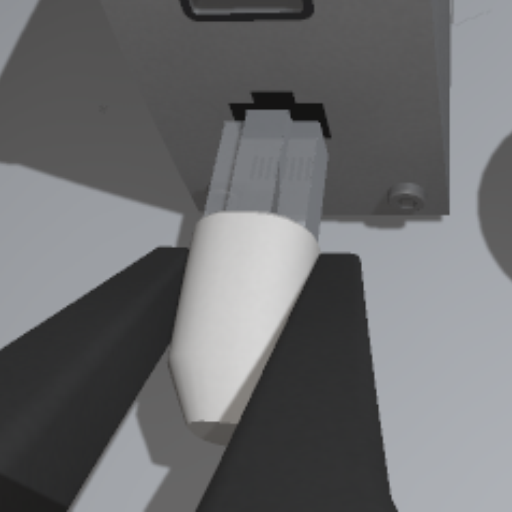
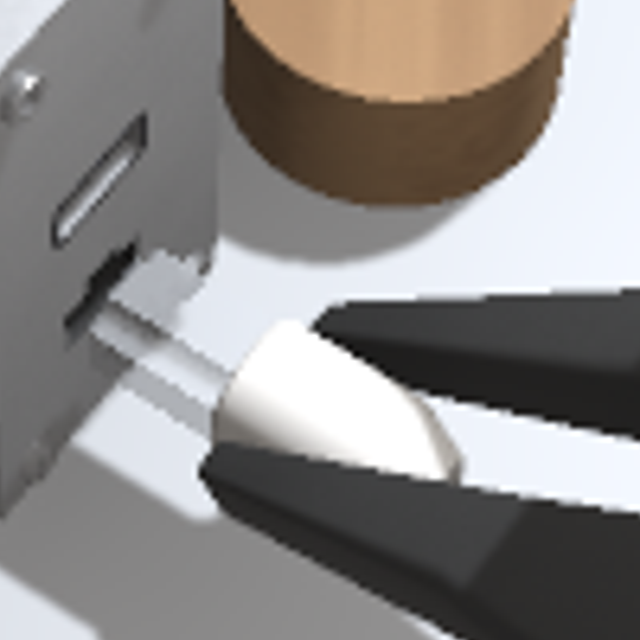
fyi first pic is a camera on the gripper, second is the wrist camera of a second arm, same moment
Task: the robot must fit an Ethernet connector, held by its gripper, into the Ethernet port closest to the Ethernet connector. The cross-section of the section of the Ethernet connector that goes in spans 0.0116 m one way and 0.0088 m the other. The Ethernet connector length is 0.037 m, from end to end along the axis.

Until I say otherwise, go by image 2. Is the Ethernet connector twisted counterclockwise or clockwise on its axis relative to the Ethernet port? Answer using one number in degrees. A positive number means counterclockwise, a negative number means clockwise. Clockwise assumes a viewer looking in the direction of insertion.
0
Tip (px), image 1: (277, 137)
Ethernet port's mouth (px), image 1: (280, 121)
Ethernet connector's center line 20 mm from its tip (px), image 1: (253, 283)
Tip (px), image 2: (122, 305)
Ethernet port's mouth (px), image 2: (102, 293)
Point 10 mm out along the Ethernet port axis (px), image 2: (185, 344)
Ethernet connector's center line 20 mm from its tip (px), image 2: (291, 409)
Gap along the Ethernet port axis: 2.4 mm
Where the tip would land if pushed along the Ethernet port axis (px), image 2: (102, 293)
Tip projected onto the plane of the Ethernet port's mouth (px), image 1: (280, 121)
